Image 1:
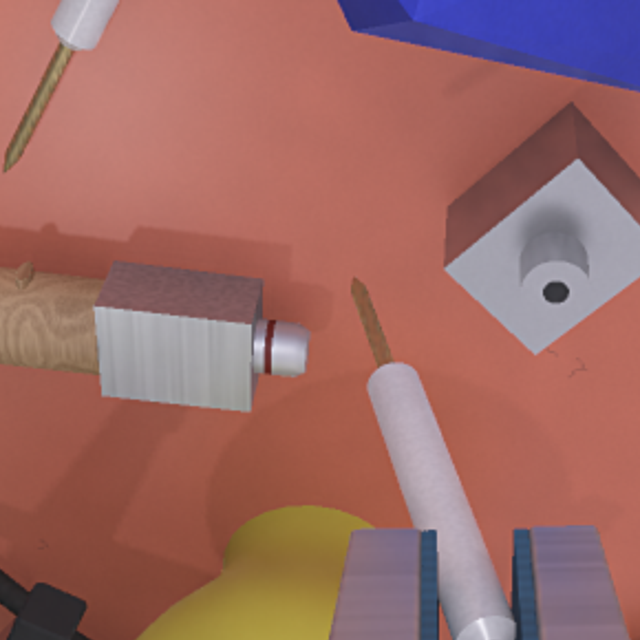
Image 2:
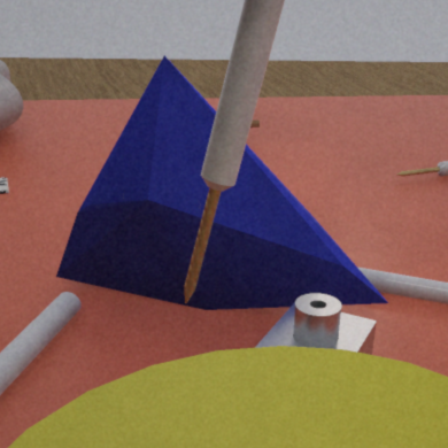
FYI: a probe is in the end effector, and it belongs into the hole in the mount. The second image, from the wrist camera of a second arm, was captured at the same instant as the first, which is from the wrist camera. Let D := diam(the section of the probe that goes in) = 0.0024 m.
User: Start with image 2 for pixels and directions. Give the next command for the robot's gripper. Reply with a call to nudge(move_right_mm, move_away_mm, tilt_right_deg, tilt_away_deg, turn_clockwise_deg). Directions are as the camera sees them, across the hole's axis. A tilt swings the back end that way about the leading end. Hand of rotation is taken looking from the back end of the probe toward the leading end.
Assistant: nudge(30.1, 8.0, -14, -6, 0)
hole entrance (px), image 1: [556, 292]
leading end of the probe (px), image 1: [354, 277]
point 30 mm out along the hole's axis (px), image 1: [564, 407]
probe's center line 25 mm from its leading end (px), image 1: [388, 370]
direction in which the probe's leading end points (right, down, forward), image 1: [-0.29, -0.65, 0.70]
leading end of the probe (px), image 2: [185, 302]
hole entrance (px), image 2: [318, 304]
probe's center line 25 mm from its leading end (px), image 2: [213, 195]
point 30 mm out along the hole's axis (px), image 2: [328, 182]
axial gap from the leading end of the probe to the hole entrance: 4 mm
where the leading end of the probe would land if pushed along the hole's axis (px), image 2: [186, 317]
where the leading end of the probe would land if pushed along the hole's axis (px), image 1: [355, 265]
